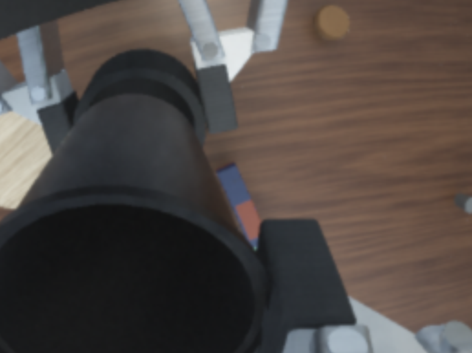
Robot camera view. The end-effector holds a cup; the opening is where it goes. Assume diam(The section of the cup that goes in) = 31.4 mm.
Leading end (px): [133, 156]
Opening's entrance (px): [138, 131]
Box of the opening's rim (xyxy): [82, 78, 195, 179]
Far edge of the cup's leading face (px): [125, 210]
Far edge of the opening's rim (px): [131, 179]
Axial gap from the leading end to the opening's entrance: 29.5 mm
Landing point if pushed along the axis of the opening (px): [140, 111]
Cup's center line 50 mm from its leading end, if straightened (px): [109, 316]
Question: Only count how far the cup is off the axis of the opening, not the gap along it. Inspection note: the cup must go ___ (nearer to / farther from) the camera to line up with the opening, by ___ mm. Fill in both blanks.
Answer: Farther from, 6.5 mm
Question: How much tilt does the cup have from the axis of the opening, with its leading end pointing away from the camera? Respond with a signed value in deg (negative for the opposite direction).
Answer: +0.4
